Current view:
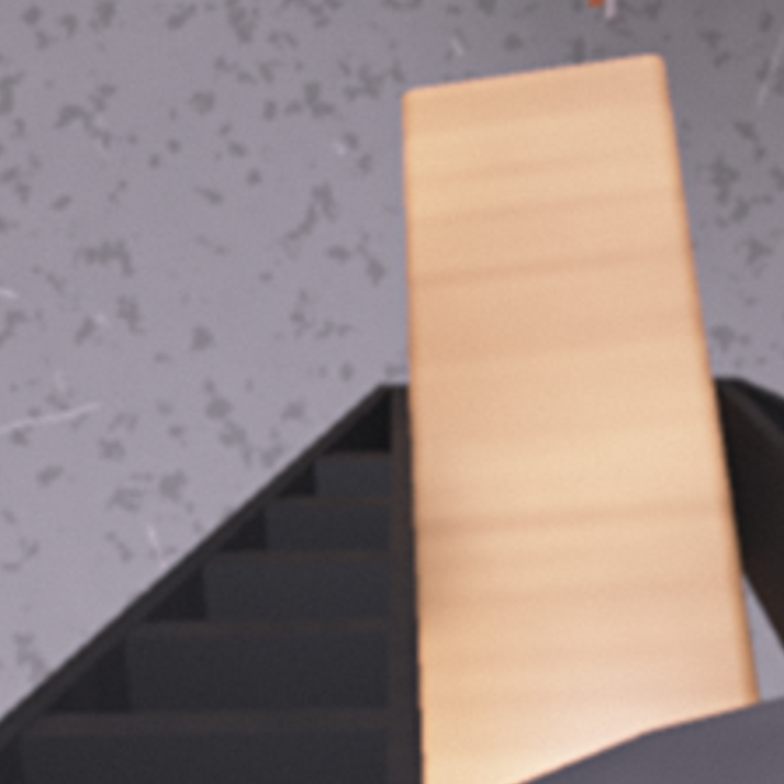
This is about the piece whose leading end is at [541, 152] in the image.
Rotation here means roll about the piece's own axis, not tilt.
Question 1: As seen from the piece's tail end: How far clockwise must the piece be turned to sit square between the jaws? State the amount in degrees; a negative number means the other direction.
+11
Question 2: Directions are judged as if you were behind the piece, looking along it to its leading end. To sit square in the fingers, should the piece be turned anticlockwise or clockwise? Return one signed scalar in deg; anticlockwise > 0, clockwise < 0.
-11
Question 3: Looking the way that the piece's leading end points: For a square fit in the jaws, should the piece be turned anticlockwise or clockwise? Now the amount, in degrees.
clockwise, 11 degrees
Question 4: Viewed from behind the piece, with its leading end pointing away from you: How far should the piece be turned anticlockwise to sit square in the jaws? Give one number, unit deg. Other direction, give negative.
-11
